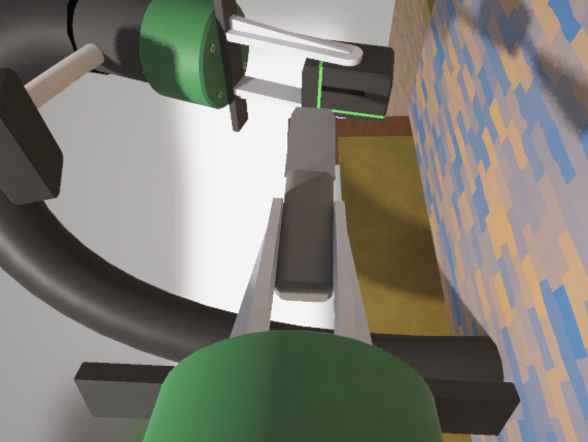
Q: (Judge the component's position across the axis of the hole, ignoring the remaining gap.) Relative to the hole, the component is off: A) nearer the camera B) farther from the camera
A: A

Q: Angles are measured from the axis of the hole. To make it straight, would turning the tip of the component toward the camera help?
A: Yes

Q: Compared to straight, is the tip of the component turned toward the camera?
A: No

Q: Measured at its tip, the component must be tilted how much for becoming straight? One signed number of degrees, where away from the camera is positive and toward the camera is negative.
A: -2°

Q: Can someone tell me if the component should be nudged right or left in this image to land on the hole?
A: It should be nudged right.

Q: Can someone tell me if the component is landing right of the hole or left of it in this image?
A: It's landing left of it.

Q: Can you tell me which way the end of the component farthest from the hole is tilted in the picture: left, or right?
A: Right
